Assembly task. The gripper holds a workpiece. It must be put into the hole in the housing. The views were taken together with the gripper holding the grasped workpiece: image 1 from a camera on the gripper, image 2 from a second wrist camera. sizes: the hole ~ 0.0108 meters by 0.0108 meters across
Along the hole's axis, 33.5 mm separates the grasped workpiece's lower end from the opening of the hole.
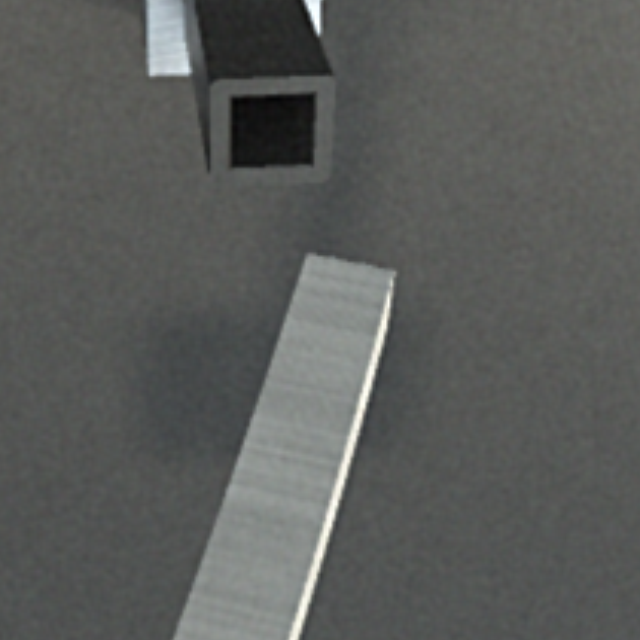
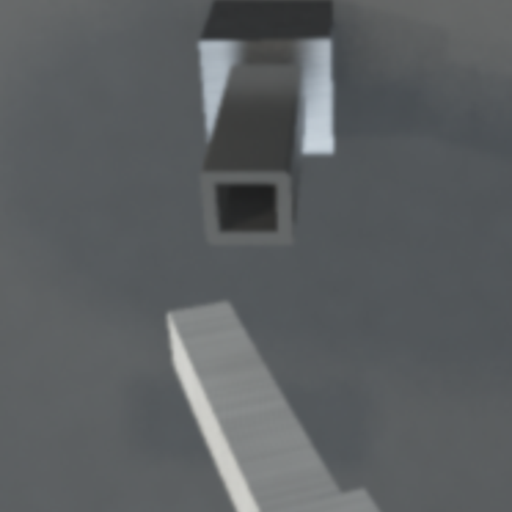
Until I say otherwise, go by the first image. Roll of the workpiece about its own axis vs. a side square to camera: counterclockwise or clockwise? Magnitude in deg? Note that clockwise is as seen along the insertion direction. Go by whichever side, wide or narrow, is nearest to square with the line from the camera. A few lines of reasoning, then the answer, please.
Across its tip, its midline runs from (311, 279) to (386, 295)
Square to the camera, that would run from (311, 276) to (386, 298)
So it's rolled about 7° counterclockwise
Final answer: 7 degrees counterclockwise
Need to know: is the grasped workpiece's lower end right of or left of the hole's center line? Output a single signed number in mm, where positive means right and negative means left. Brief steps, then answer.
Tip at (348, 287), hole at (271, 132)
Gap along the axis ≈ 33.5 mm
Pushed straight in, it lands at (301, 129)
Its miss has a component of 29.7 px right
Scale that way ≈ 7.71 px/mm
Offset = 29.7 / 7.71 = 3.9 mm
Final answer: +3.9
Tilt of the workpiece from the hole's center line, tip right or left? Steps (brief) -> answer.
Tip at (348, 287)
30 mm back along its center line: (278, 518)
If it were straight, that would be at (404, 487)
The difference has a component of 132.2 px left
At about 10.81 px/mm, that's 132.2 / 10.81 = 12.2 mm
Its back end leans asin(12.2 / 30) = 24° that way, so its tip points right
Final answer: right
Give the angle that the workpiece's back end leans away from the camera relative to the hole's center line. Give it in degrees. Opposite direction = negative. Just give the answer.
+6
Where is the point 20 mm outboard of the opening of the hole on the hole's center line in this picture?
(294, 220)
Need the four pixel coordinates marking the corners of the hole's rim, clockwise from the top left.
(231, 98), (314, 94), (311, 166), (229, 169)
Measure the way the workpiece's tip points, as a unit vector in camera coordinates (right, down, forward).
[0.34, -0.65, 0.68]
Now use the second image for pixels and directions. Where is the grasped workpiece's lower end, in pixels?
(200, 331)
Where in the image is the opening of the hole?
(247, 209)
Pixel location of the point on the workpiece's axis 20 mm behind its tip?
(232, 396)
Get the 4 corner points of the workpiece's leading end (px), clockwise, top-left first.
(170, 312), (224, 303), (229, 349), (176, 359)
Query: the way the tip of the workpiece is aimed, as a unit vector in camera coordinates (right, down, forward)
[-0.30, -0.19, 0.93]
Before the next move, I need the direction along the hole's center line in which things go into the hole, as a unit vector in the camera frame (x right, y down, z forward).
[0.06, -0.41, 0.91]
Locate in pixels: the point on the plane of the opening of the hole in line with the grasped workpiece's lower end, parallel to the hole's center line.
(225, 210)
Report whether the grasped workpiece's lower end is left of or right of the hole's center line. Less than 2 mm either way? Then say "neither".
left
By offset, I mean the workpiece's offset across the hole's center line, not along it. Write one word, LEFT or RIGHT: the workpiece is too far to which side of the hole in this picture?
LEFT
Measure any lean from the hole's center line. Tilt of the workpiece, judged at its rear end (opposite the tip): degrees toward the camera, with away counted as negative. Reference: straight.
17°
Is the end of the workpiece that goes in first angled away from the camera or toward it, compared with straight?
away
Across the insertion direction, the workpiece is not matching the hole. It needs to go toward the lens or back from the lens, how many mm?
Toward the lens, 1.1 mm.
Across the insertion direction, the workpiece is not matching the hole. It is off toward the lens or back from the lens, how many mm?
Back from the lens, 1.1 mm.
